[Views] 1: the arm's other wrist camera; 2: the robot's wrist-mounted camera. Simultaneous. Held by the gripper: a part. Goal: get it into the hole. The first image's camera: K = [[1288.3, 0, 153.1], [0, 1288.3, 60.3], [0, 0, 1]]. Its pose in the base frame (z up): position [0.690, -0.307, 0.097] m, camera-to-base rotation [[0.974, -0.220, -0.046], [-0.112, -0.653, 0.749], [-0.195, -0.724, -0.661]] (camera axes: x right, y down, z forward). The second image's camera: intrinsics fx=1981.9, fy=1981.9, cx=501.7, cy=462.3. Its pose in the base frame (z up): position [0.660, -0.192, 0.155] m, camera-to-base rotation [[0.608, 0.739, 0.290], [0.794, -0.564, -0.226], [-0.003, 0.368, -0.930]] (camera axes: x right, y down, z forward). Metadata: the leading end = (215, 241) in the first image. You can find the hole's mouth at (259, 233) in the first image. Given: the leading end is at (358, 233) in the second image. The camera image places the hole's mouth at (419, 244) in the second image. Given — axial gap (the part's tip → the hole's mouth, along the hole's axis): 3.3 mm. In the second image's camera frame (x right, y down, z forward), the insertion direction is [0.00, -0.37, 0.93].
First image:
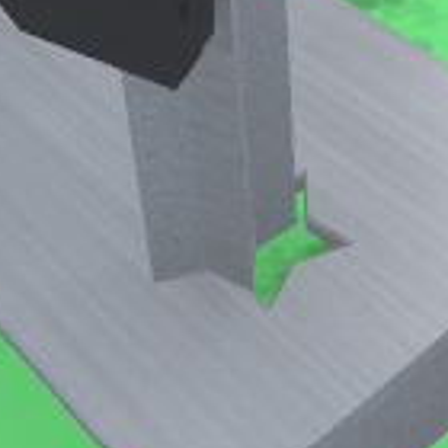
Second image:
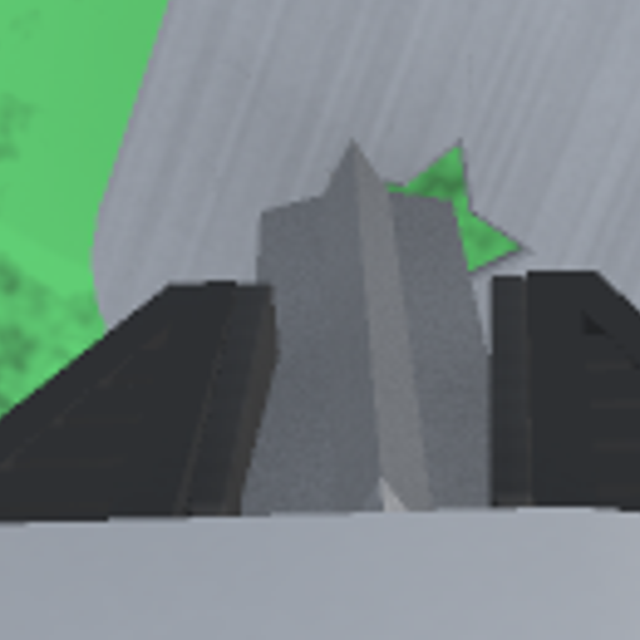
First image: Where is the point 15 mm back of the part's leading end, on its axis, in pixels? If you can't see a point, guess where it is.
(202, 126)

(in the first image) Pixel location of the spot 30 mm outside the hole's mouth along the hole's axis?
(209, 5)

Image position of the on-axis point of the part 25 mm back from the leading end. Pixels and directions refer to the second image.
(367, 345)

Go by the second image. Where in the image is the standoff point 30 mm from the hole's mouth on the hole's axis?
(400, 362)

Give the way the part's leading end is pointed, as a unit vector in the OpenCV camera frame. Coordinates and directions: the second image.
[-0.09, -0.41, 0.91]

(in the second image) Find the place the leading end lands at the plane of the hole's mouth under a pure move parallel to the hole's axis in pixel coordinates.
(361, 222)

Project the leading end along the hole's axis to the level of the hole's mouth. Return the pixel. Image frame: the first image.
(220, 262)

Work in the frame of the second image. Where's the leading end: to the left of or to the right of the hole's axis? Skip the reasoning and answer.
Left

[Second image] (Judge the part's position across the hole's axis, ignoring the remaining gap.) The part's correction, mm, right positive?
5.0 mm

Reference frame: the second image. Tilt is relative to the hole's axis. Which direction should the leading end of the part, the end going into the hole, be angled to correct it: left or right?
right

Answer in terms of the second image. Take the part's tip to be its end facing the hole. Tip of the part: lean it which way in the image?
Right

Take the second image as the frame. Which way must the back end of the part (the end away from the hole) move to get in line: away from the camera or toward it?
Toward it

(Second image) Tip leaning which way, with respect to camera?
Toward the camera.

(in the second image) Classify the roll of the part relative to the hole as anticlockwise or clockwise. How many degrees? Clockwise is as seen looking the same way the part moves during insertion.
Anticlockwise, 24 degrees

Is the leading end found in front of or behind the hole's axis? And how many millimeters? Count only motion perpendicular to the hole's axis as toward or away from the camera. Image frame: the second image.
In front, 0.8 mm

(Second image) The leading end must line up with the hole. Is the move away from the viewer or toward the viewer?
Away

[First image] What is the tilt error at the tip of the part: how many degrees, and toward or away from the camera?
2° toward the camera

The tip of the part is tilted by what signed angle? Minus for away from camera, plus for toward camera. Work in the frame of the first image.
+2°
